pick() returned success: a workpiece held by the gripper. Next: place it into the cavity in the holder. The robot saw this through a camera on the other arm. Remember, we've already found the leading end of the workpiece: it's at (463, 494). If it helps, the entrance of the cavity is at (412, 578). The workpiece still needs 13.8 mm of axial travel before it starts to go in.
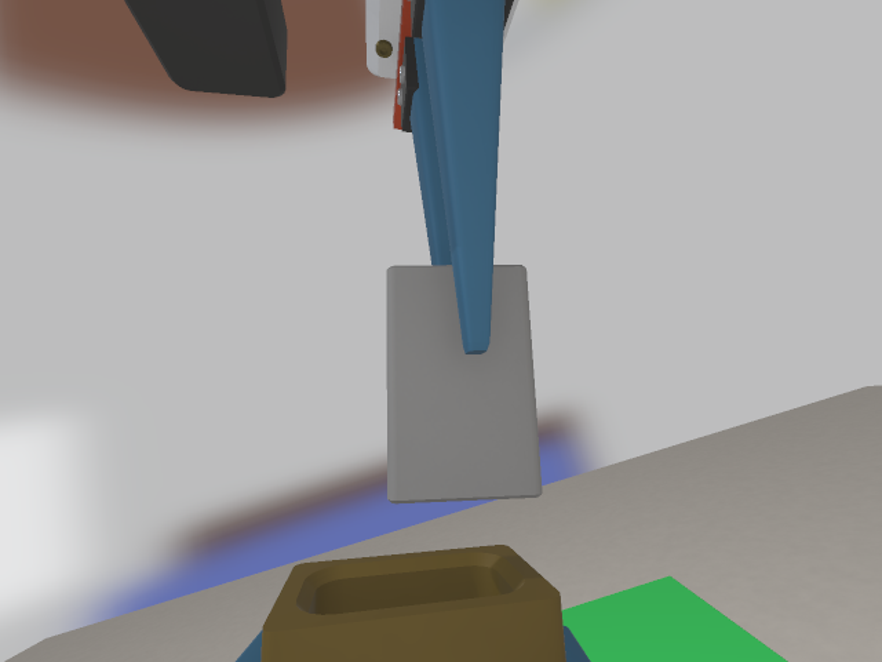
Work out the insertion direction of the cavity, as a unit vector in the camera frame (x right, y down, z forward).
[0.04, 0.98, -0.21]
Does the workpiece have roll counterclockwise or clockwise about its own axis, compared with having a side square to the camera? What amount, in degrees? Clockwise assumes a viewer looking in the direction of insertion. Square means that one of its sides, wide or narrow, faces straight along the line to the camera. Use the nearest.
Counterclockwise, 6°
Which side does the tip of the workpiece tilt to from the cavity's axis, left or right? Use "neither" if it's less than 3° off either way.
neither
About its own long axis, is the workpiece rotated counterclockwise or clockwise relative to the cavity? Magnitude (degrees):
Clockwise, 7°
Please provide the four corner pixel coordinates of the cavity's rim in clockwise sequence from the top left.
(318, 570), (490, 553), (521, 587), (304, 612)
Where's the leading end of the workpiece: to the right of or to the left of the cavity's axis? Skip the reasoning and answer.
Right
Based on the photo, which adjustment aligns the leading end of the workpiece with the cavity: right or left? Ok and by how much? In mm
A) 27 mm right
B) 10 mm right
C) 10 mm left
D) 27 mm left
C
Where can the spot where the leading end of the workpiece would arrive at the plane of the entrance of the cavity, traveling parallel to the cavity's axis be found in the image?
(466, 571)
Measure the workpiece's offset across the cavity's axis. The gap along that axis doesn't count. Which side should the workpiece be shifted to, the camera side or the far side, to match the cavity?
The camera side, 2 mm.
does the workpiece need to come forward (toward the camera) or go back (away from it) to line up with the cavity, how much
forward, 2 mm
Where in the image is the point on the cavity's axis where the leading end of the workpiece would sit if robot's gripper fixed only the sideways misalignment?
(410, 498)
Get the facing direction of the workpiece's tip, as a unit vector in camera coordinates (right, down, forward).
[0.03, 0.98, -0.18]
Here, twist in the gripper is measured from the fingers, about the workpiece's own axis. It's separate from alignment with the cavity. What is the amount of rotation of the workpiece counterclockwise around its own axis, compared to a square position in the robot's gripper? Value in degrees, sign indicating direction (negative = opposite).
-6
